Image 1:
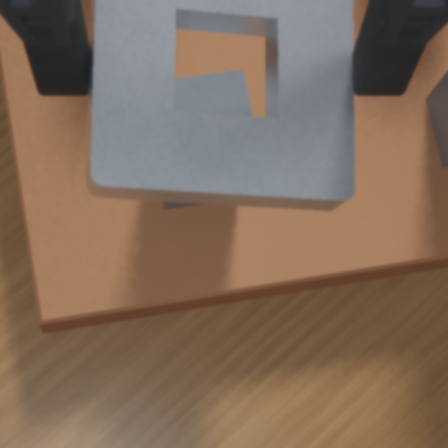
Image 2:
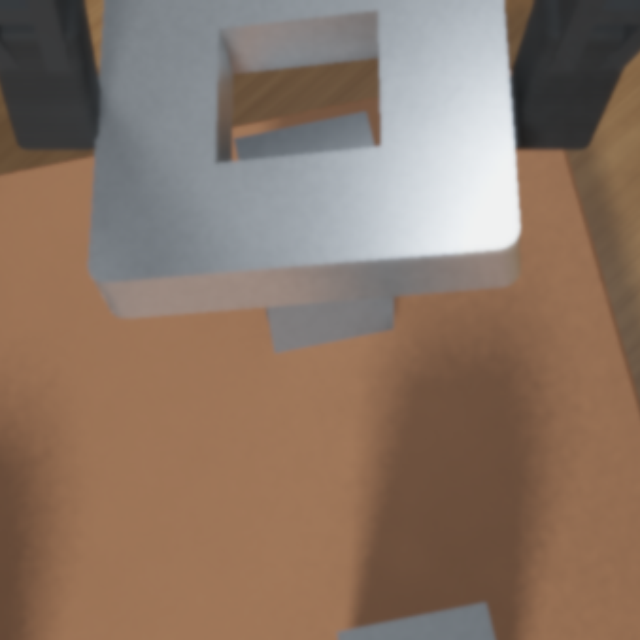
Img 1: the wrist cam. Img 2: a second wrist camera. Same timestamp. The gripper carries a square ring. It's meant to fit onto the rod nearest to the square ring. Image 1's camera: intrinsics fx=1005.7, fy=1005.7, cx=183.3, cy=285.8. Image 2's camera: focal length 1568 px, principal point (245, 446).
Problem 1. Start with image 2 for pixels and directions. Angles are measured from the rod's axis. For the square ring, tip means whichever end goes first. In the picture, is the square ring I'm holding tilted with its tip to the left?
No

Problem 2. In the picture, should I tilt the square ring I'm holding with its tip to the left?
Yes

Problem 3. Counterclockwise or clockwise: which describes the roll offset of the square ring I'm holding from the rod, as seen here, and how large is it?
Clockwise, 11°.

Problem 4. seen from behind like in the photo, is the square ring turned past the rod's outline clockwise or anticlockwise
clockwise

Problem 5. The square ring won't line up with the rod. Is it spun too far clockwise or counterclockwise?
It's spun 11° too far clockwise.

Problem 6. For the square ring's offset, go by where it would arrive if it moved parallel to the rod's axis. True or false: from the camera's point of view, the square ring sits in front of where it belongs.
True

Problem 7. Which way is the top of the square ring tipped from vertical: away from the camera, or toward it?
away

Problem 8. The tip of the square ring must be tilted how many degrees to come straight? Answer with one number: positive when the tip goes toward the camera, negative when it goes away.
-5°

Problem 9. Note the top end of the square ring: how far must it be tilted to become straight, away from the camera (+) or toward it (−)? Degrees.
-5°
